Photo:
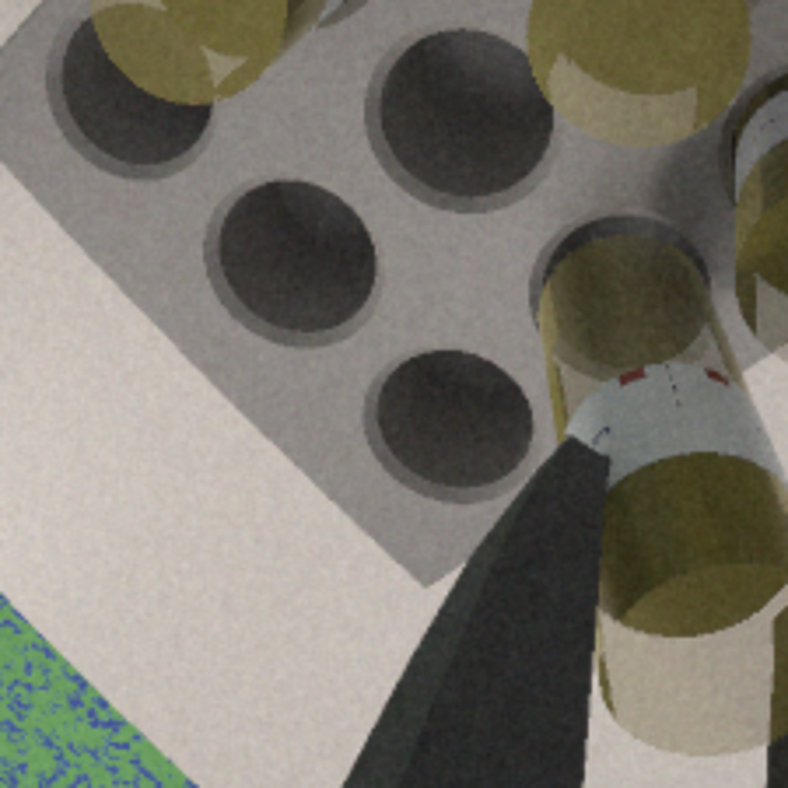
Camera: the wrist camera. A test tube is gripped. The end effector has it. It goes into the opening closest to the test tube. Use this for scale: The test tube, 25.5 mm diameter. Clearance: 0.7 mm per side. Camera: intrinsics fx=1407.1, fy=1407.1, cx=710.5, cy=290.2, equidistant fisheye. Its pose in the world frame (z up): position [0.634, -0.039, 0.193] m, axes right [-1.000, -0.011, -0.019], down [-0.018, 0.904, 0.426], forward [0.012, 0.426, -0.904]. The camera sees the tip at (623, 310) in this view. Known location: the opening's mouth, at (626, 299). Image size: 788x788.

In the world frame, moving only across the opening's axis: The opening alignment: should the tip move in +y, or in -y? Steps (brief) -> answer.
Move right ≈ 0.1 mm, along [-0.99, 0.17, 0.00]
Move away from the camera ≈ 3.3 mm, along [0.17, 0.99, 0.00]
y: 0.1 × 0.17 + 3.3 × 0.99 = 3.3 mm
Answer: +y

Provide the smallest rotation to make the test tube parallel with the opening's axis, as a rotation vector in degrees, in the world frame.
[0, 11, 0]

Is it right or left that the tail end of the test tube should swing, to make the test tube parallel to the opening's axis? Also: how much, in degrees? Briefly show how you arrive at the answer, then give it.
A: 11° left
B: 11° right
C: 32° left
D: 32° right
Tip at (623, 310)
50 mm back along its center line: (676, 498)
If it were straight, that would be at (592, 498)
The difference has a component of 83.8 px right
At about 8.53 px/mm, that's 83.8 / 8.53 = 9.8 mm
Its tail end leans asin(9.8 / 50) = 11° that way, so its tip points left
Answer: A

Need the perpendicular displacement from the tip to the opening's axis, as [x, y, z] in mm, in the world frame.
[0.4, 3.3, 0.0]

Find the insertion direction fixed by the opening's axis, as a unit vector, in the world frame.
[0.00, 0.00, -1.00]

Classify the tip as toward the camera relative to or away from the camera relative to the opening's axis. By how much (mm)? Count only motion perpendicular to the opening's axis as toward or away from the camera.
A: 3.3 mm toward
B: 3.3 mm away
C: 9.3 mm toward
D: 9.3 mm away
A

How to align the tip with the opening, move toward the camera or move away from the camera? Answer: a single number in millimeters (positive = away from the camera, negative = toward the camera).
3.3
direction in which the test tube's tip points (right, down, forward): [-0.18, -0.43, 0.89]
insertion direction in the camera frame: [0.02, -0.43, 0.90]
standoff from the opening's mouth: 10.8 mm
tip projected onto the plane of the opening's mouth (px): (628, 280)
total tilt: 11°
